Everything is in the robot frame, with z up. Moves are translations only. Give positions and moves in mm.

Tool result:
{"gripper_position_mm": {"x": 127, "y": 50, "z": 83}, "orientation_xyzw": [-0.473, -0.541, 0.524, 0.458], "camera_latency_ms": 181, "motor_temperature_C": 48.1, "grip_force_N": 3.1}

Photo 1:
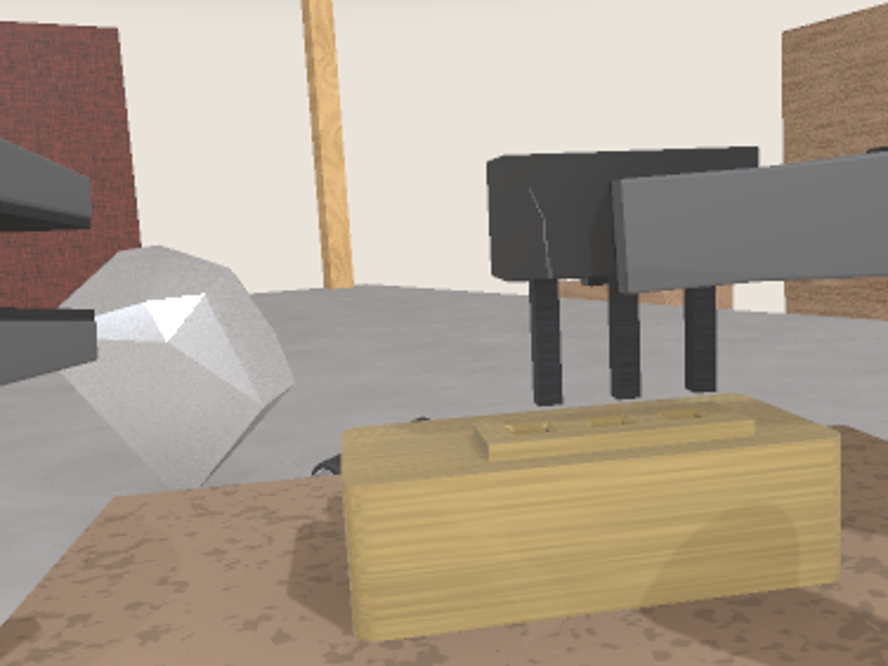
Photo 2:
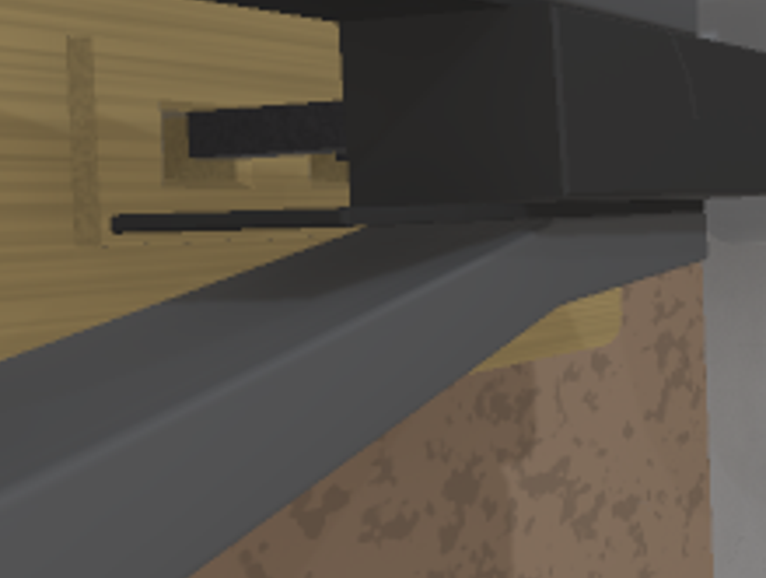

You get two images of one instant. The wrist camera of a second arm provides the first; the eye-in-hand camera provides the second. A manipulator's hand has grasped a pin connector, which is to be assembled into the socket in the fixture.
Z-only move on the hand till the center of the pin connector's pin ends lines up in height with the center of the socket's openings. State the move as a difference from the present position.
{"x": 0, "y": 0, "z": -4}

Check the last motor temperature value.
48.1 C

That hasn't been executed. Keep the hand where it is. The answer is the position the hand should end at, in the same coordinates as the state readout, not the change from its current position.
{"x": 127, "y": 50, "z": 83}
